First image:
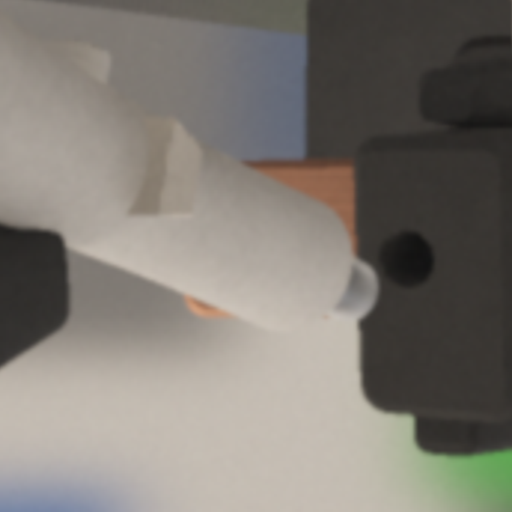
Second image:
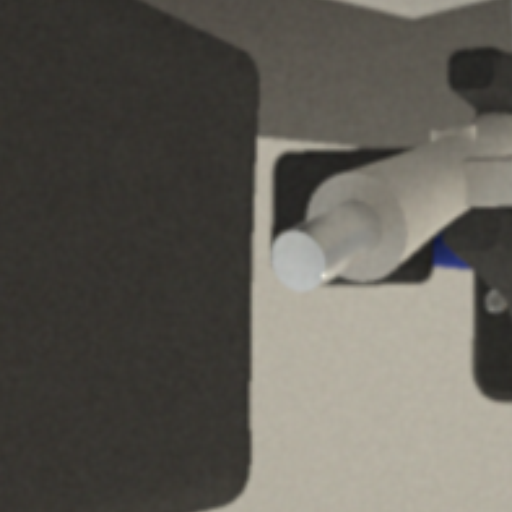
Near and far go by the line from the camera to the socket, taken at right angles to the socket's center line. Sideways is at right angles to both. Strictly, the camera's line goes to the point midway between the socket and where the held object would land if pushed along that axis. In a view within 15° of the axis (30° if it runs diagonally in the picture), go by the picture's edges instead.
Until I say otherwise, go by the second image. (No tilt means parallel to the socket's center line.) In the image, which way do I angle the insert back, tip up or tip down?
Tip up
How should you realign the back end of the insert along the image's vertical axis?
Tilt it down
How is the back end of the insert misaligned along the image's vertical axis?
Tilted up
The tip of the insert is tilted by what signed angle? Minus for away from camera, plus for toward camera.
+3°
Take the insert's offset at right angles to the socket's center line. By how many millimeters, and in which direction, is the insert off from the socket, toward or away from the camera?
2 mm away from the camera
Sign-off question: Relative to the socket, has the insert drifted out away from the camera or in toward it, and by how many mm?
Out away from the camera, 2 mm
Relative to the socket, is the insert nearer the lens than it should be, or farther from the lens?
Farther
